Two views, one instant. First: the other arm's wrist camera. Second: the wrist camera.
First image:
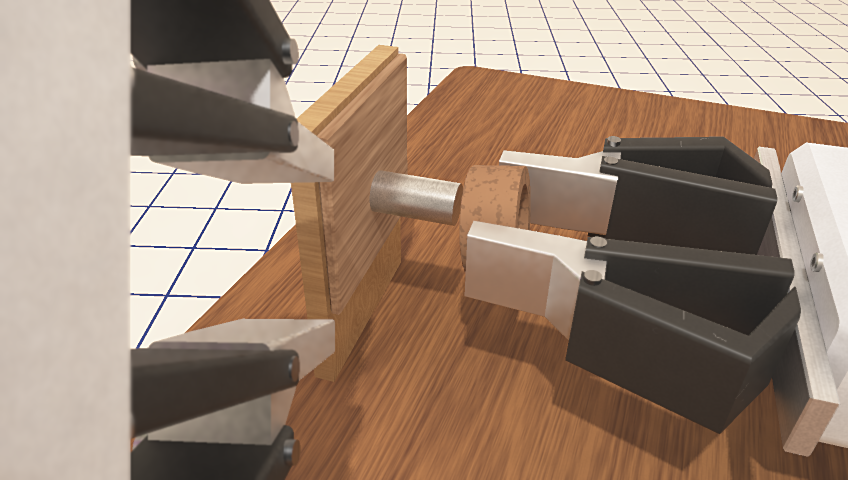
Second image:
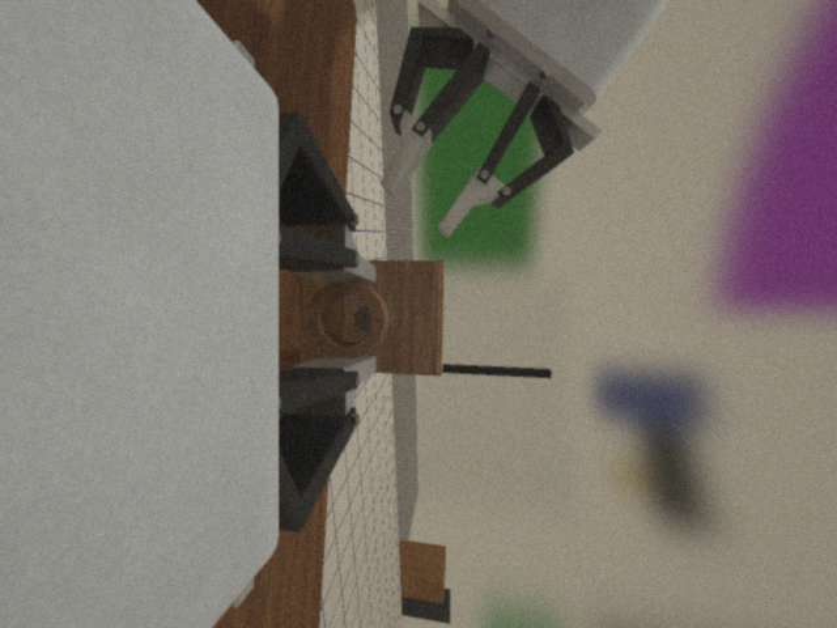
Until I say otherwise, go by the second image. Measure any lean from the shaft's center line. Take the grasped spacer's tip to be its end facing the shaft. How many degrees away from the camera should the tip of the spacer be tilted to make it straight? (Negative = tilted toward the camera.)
-7.2°
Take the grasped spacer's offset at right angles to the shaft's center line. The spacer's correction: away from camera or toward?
Toward the camera.
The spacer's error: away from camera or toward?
Away from the camera.
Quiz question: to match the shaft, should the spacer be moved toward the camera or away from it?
Toward it
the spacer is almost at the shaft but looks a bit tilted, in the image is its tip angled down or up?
its tip is angled up.
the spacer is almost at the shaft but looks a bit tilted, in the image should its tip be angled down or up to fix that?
its tip should be angled down.
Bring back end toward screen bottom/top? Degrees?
Toward screen top, 2.4°
